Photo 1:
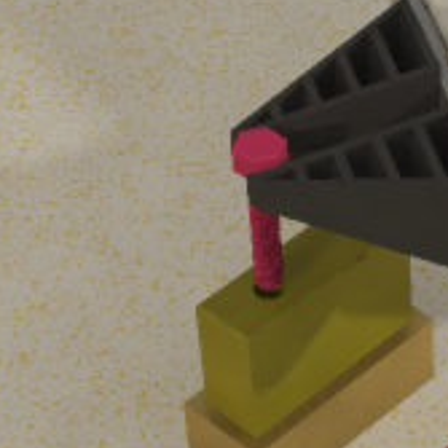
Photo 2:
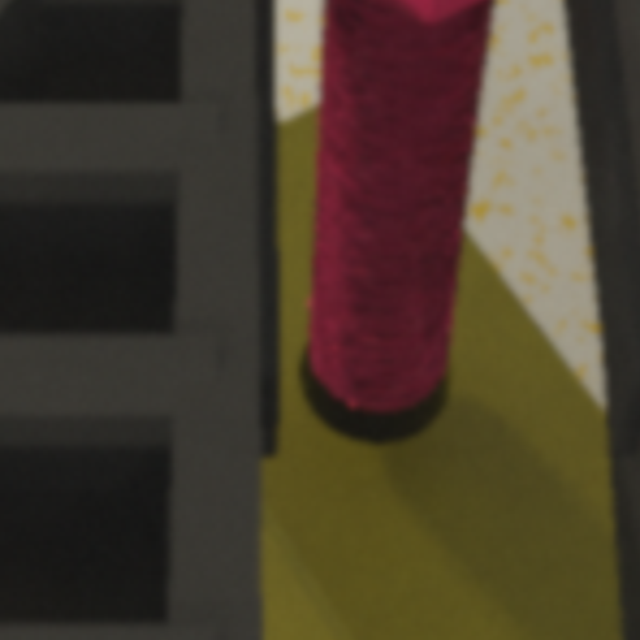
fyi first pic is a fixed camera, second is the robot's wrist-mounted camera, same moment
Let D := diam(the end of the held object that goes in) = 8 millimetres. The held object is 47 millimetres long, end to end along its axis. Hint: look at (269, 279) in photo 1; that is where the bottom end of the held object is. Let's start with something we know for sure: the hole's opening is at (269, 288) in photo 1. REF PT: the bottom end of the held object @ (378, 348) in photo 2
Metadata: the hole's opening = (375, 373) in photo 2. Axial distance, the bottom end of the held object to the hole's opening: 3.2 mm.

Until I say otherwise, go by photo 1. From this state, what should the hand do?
It's lined up and straight, so push it straight in.
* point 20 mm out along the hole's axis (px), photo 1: (264, 232)
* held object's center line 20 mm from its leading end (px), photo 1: (264, 223)
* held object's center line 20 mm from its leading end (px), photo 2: (395, 148)
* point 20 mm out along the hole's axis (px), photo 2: (393, 180)
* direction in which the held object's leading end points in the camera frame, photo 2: [0.00, 0.68, 0.73]
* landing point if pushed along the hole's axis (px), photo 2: (375, 376)
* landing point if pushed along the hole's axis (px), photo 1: (269, 288)
